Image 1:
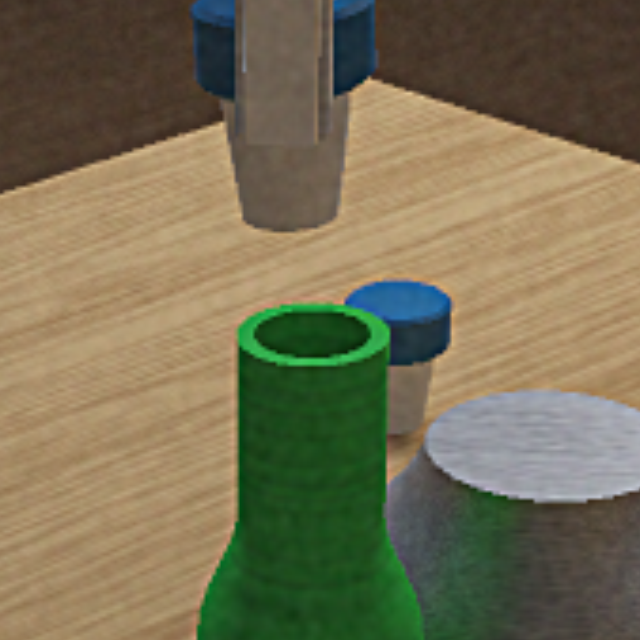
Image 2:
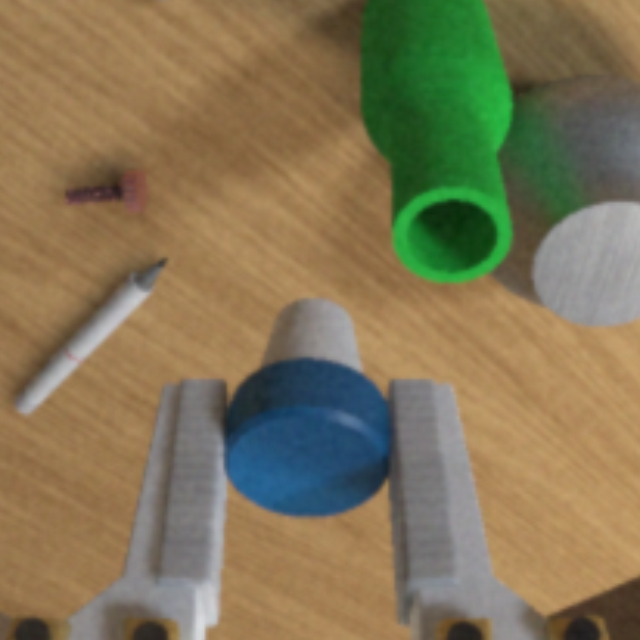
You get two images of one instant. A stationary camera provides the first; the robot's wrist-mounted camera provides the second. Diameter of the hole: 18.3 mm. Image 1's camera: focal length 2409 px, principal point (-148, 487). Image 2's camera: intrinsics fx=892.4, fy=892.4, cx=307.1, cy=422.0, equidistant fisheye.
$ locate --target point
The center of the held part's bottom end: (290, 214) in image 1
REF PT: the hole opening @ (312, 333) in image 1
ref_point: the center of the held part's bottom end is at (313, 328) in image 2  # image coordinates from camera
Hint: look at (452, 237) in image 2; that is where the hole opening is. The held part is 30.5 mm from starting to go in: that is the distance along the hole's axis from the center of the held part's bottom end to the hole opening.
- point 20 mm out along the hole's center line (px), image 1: (313, 214)
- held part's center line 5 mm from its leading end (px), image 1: (289, 181)
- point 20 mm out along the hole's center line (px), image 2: (459, 303)
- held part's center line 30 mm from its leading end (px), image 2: (306, 461)
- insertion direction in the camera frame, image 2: [0.06, -0.75, 0.66]
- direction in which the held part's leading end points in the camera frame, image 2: [0.04, -0.72, 0.69]
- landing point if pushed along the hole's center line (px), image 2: (321, 224)
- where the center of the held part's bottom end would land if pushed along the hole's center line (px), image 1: (289, 407)

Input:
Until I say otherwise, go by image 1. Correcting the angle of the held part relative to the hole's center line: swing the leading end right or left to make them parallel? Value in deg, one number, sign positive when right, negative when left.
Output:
-2

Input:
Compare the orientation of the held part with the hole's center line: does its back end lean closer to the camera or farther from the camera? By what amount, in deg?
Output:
farther, 1 deg

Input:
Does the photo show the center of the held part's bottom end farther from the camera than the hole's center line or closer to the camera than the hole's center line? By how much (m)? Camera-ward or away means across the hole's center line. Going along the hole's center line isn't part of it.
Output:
closer, 0.0258 m

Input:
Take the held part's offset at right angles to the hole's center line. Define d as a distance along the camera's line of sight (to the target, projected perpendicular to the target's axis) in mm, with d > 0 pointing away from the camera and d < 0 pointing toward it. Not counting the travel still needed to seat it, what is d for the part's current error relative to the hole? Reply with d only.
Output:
-25.8

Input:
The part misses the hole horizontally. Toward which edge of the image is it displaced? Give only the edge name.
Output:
left

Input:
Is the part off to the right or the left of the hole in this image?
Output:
The left

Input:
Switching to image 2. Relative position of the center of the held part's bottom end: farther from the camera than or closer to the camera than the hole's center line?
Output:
closer

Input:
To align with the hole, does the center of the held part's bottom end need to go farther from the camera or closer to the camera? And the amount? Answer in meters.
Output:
farther, 0.0036 m

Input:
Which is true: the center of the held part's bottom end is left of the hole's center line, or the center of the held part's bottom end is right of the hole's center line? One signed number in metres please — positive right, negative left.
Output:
-0.0258

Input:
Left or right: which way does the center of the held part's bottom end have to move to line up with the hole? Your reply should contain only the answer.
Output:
right
